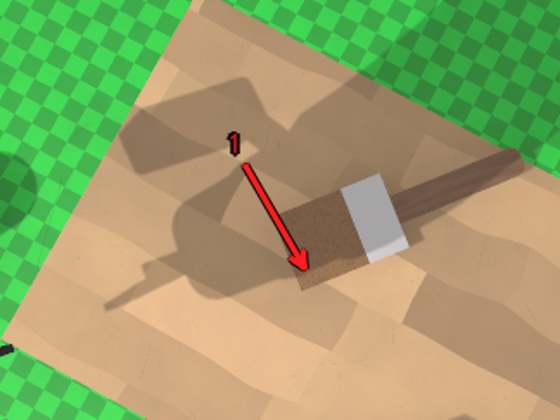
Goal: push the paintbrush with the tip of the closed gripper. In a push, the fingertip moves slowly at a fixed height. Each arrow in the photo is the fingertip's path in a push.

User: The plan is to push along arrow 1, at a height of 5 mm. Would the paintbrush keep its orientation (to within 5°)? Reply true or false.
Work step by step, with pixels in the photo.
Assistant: The push goes from [245, 166] to [304, 267].
In the photo, it goes mostly down.
The center of mass is at [383, 214].
The push's line passes left of the center of mass.
Pushing down, left of the center of mass, turns it counterclockwise.
Answer: false
